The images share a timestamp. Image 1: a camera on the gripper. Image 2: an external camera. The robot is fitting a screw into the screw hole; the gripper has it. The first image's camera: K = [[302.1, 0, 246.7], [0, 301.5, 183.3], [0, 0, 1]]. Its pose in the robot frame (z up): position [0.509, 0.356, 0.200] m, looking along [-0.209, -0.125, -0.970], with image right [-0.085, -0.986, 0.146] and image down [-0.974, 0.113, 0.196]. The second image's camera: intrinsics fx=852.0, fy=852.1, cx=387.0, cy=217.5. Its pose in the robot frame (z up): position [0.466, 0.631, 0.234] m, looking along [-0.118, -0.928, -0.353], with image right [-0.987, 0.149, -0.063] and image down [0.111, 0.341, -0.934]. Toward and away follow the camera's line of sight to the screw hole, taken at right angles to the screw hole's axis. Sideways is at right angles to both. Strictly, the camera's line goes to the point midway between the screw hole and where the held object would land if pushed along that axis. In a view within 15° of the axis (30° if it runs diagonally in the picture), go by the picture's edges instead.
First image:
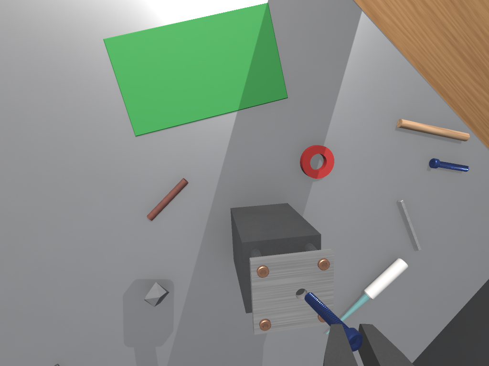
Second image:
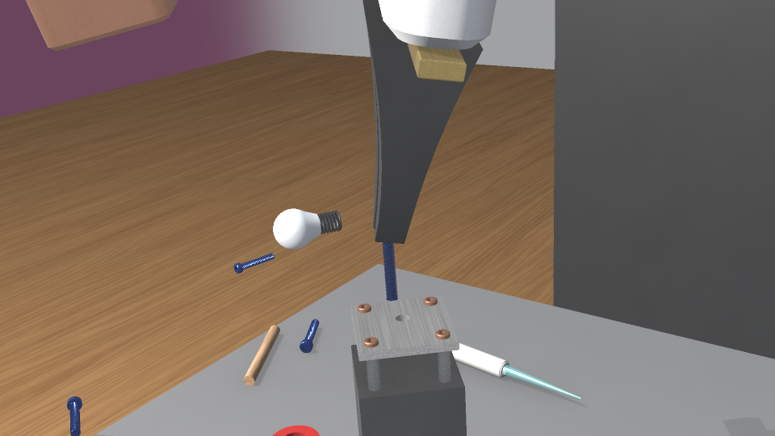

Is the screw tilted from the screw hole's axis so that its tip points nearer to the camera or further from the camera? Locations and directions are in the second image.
nearer
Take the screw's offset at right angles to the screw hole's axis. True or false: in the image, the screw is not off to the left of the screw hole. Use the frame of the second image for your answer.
False
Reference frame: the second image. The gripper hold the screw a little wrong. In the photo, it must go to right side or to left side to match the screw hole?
Right side
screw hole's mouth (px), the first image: [301, 294]
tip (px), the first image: [308, 296]
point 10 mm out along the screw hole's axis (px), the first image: [308, 306]
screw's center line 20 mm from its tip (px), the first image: [335, 323]
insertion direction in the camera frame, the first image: [-0.15, -0.20, 0.97]
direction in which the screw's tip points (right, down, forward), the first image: [-0.35, -0.19, 0.92]
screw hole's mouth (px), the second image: [402, 318]
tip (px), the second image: [392, 299]
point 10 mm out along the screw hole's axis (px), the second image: [401, 296]
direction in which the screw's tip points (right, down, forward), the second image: [0.07, 0.99, 0.15]
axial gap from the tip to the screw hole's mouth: 8.7 mm
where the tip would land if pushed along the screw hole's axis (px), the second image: [393, 318]
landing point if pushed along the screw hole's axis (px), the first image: [302, 287]
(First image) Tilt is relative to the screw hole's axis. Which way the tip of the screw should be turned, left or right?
It should be turned to the right.
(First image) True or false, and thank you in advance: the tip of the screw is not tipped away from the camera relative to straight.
True
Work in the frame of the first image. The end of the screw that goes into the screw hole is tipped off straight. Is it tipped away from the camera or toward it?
toward
